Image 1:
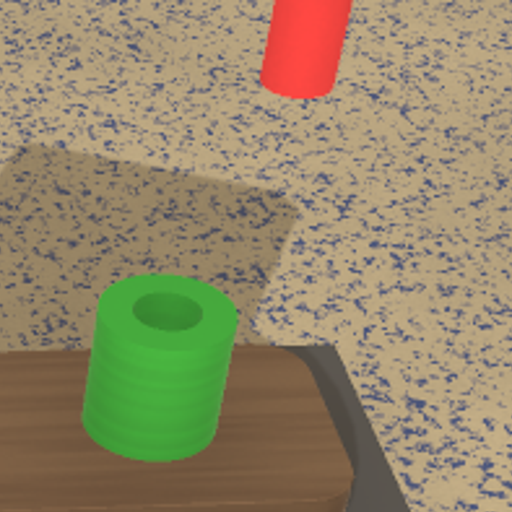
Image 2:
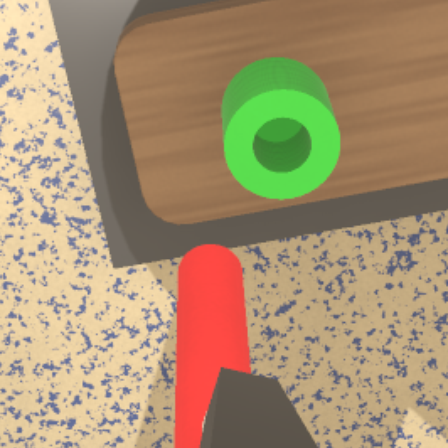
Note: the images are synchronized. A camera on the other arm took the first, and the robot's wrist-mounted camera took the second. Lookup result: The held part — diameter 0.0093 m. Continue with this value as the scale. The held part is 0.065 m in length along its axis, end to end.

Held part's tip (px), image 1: (296, 81)
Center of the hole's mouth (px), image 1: (167, 311)
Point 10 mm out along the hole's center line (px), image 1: (179, 246)
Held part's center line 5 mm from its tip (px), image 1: (304, 44)
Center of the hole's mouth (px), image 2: (282, 145)
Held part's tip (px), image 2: (210, 273)
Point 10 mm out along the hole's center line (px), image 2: (286, 167)
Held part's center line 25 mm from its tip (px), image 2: (212, 360)
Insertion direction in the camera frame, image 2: [0.00, -0.41, 0.91]
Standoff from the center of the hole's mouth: 29.5 mm
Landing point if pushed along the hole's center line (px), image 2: (207, 195)
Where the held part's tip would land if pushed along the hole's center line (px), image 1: (255, 283)
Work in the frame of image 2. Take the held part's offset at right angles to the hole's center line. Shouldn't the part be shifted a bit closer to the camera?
Yes
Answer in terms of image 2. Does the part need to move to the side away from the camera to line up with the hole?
No
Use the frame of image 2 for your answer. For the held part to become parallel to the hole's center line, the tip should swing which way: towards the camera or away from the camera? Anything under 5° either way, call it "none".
none
